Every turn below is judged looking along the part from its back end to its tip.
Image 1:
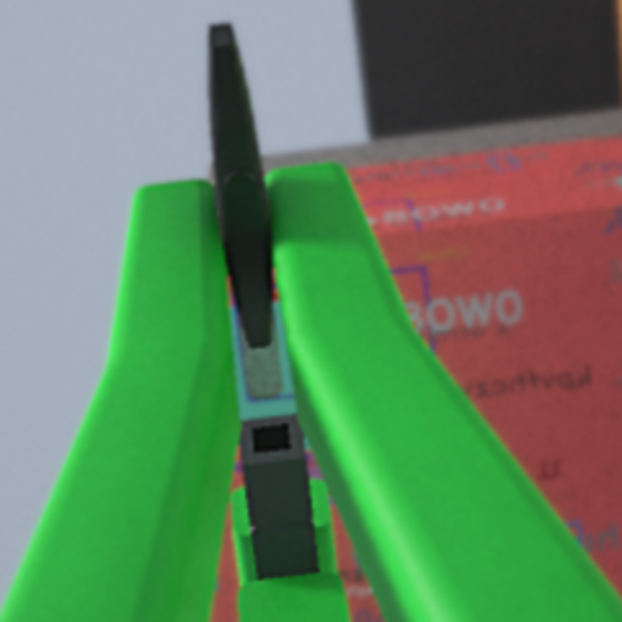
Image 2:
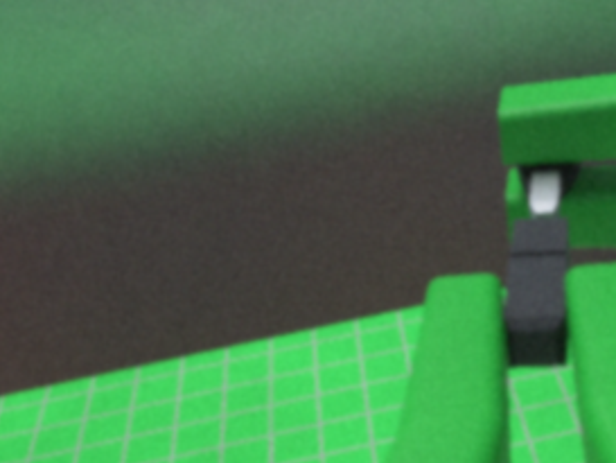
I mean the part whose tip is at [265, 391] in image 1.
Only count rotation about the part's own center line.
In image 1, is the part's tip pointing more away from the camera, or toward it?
away
